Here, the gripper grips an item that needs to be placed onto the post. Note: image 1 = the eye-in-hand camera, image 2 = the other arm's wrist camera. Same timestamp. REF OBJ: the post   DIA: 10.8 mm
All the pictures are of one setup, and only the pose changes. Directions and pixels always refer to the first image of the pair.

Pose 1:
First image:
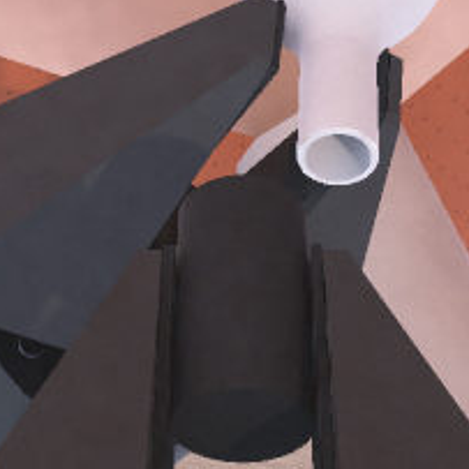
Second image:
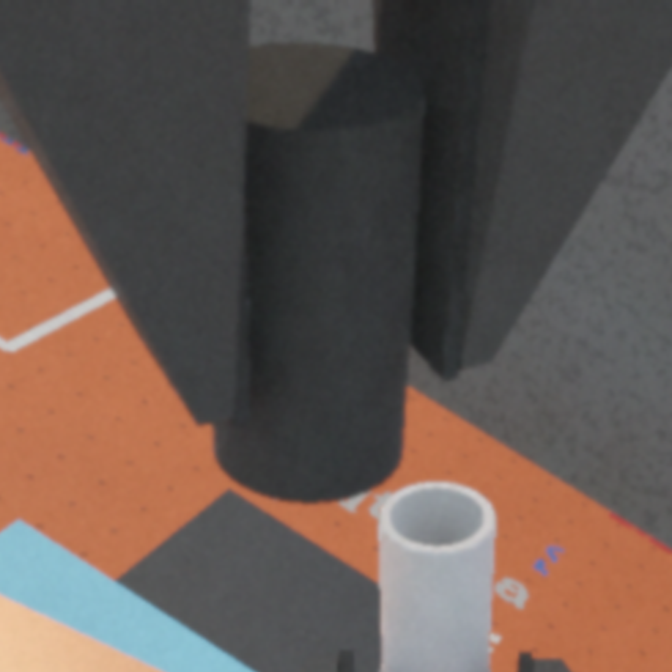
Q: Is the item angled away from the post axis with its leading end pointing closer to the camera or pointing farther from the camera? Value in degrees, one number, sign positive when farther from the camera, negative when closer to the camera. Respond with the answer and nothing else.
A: -1

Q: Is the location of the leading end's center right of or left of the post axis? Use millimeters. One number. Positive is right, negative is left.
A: -12

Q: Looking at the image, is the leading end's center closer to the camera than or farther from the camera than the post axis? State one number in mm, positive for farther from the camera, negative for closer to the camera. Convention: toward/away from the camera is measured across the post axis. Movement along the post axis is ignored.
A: 0

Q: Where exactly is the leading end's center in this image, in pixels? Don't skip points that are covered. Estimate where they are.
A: (242,216)

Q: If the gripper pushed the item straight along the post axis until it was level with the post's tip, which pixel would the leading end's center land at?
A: (246,153)

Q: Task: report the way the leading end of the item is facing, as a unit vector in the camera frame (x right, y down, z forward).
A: [-0.01, -0.78, 0.62]

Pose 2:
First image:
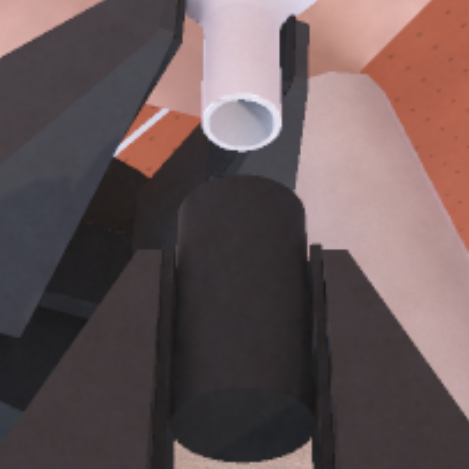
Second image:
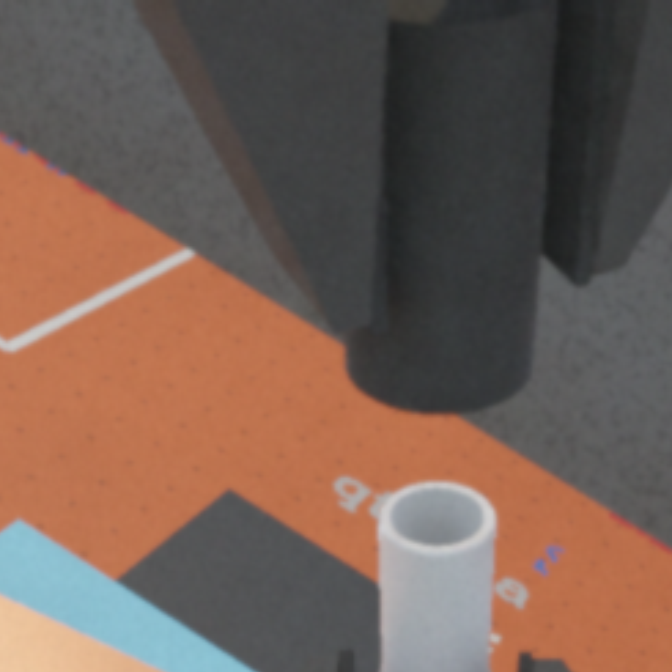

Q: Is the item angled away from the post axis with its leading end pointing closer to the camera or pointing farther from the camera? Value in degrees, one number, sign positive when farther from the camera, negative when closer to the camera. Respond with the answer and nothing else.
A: 0

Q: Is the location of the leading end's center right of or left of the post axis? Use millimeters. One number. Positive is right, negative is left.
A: 0

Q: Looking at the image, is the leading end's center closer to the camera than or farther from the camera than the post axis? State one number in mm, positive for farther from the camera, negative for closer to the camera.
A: 0

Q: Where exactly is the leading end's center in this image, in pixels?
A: (242,216)

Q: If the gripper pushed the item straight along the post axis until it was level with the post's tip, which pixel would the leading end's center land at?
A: (241,124)

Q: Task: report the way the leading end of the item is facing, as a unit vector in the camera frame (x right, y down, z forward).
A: [-0.01, -0.78, 0.62]

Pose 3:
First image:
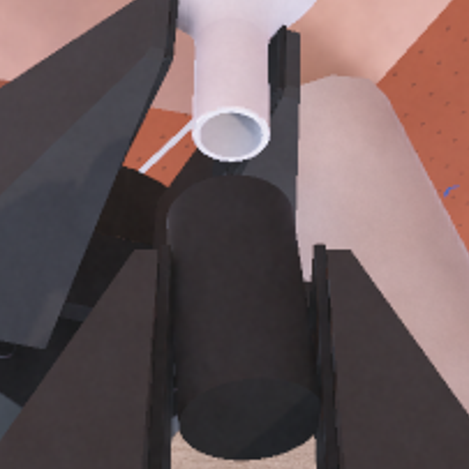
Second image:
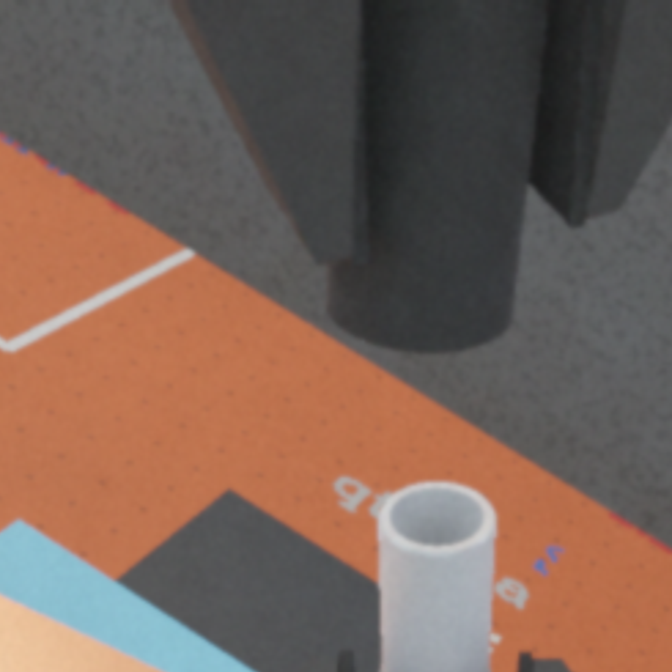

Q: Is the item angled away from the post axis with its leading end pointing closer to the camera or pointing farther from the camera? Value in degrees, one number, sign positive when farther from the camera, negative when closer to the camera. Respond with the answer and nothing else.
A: +3

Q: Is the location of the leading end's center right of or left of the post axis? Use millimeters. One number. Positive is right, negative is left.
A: 0

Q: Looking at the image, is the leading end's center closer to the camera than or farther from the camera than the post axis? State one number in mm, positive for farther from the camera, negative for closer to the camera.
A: -4

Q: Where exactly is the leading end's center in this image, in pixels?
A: (229,218)

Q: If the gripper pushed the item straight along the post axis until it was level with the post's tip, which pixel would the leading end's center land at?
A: (230,113)

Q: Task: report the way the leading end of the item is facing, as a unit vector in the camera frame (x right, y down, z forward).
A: [-0.09, -0.75, 0.65]

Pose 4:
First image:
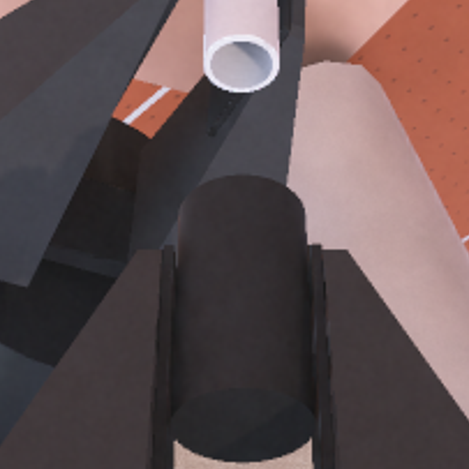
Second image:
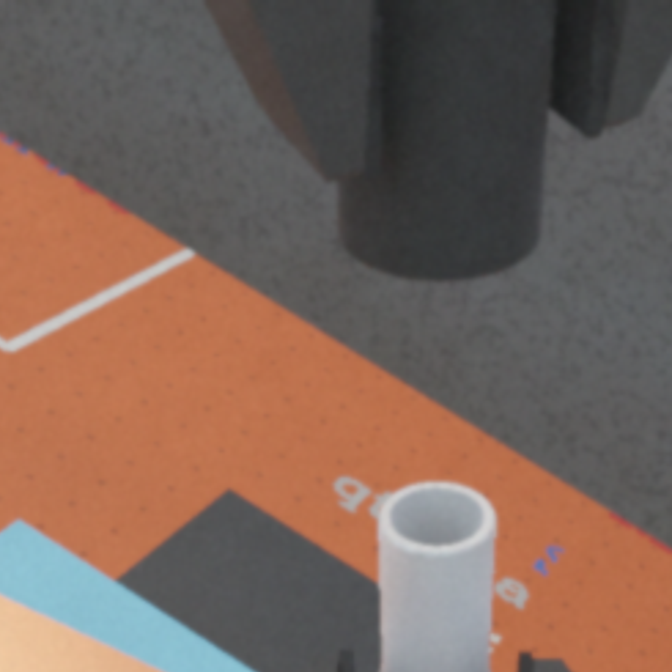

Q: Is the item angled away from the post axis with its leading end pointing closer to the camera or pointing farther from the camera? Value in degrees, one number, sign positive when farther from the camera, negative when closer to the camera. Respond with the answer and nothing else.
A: 0

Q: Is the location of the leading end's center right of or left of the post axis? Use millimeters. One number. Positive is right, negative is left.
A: 0

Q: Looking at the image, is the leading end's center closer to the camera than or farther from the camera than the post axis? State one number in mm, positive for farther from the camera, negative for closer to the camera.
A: 0

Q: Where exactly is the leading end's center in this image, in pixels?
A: (242,216)

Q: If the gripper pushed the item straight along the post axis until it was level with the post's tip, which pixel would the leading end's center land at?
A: (241,65)

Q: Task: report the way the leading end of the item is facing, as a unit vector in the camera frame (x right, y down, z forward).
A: [-0.01, -0.78, 0.62]

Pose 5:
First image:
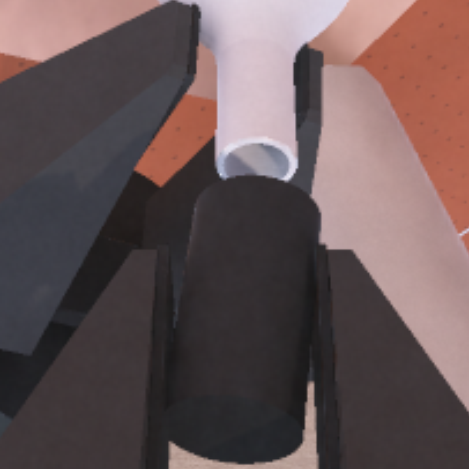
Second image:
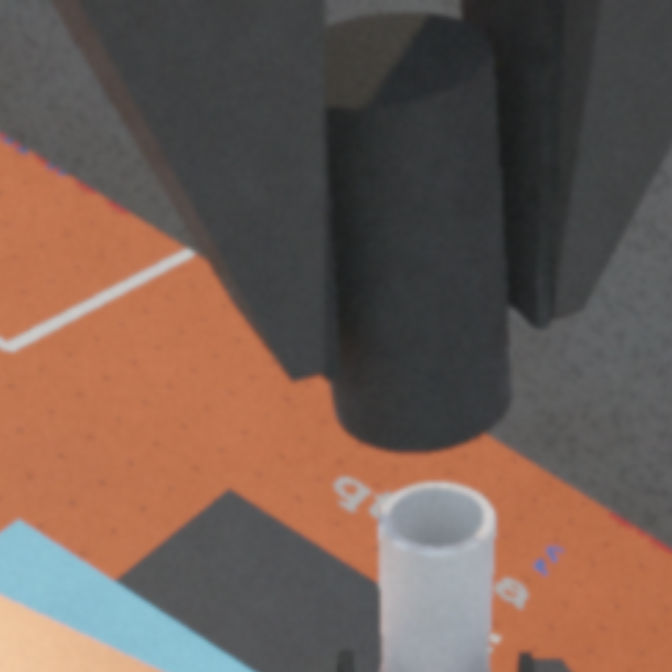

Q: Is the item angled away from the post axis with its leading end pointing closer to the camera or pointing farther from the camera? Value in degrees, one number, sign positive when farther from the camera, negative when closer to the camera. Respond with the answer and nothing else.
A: 0

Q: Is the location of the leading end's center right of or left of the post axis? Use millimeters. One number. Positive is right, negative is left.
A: 0

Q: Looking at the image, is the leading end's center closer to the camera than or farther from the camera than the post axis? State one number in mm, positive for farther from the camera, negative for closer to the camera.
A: -3

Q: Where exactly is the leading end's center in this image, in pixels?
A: (258,214)

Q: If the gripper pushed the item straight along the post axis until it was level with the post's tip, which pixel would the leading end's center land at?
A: (257,149)

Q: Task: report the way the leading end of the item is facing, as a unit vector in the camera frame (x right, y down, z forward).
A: [0.10, -0.81, 0.58]
